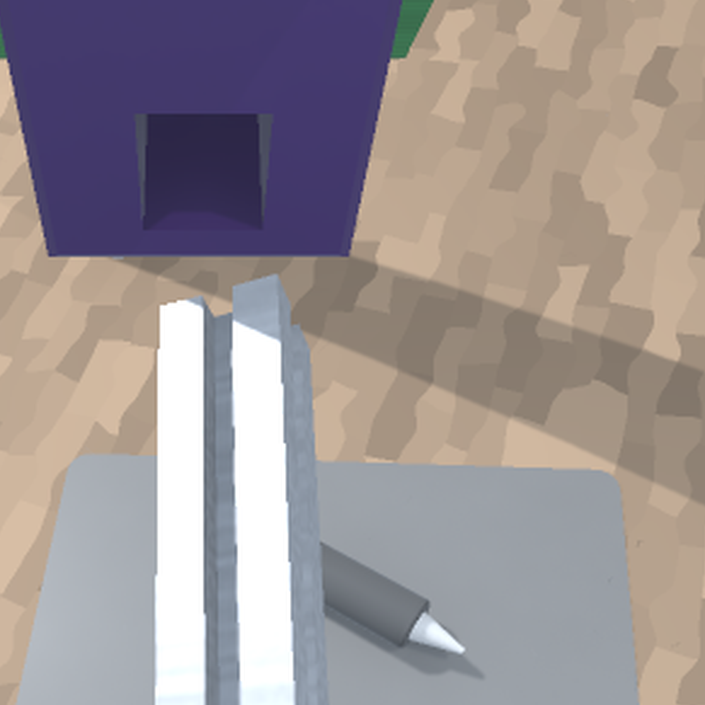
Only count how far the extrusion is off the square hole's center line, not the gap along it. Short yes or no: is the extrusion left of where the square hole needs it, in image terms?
No

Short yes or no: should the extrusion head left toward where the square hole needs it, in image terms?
Yes

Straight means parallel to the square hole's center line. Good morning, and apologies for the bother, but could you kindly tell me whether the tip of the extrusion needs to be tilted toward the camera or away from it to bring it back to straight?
Away

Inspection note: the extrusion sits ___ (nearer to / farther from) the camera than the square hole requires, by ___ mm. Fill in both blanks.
Farther from, 7 mm

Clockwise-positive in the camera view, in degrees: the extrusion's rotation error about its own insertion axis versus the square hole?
-22°

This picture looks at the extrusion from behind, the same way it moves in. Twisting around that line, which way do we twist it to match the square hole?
Clockwise.
